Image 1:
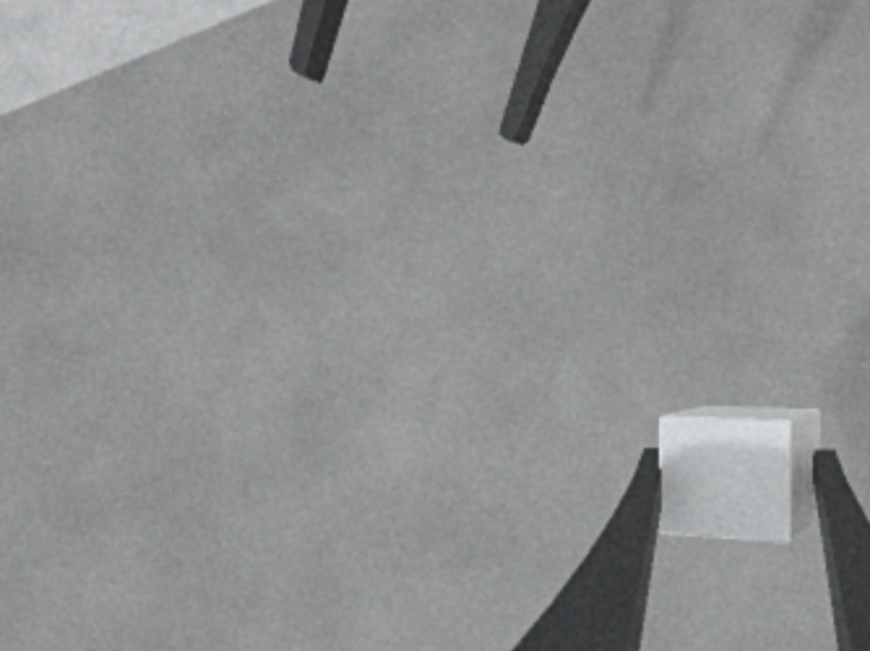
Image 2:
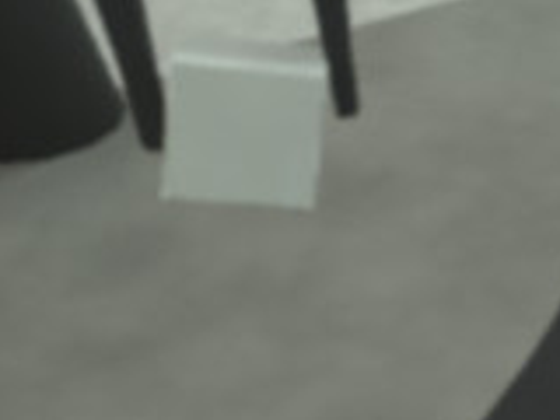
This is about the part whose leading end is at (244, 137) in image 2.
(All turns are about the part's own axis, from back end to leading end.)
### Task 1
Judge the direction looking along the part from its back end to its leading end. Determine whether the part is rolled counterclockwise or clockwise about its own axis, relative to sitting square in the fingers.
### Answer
counterclockwise
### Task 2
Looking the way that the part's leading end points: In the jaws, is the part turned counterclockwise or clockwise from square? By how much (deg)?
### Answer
17.0° counterclockwise
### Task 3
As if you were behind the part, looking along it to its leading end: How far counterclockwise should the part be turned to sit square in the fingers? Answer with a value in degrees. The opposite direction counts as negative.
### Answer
-17.0
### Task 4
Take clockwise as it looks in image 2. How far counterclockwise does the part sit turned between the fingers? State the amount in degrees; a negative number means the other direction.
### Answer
-17.0
